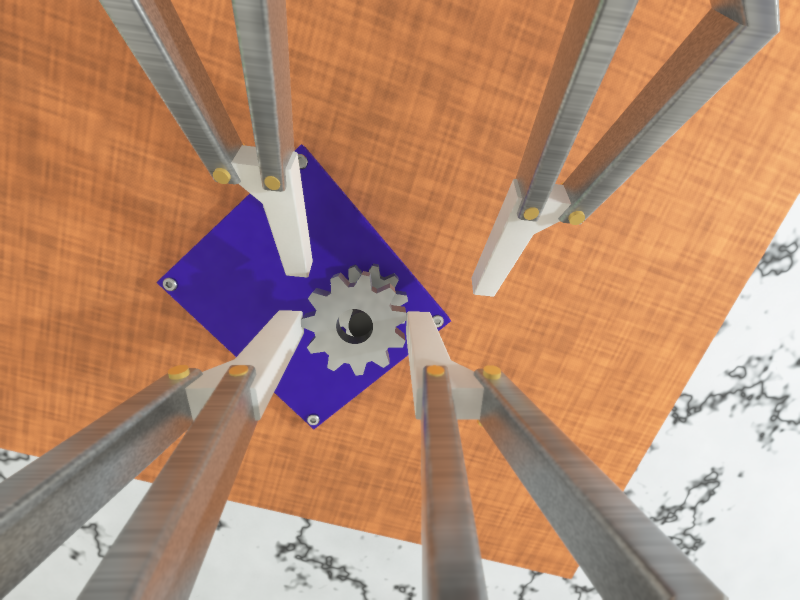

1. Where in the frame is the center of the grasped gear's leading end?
[356, 320]
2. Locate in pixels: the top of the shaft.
[362, 325]
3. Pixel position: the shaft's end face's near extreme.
[365, 312]
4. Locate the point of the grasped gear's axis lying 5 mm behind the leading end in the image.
[355, 324]
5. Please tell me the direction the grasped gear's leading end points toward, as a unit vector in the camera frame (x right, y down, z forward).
[-0.04, -0.25, 0.97]
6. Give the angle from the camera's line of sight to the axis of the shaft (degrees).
19°
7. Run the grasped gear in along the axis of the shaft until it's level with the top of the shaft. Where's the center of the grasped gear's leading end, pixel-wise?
[356, 320]
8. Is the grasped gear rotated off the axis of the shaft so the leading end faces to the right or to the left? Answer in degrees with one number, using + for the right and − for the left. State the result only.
0
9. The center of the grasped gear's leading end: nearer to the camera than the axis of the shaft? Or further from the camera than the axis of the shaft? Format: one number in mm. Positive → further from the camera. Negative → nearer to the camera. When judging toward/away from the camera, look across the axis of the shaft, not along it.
-1.9
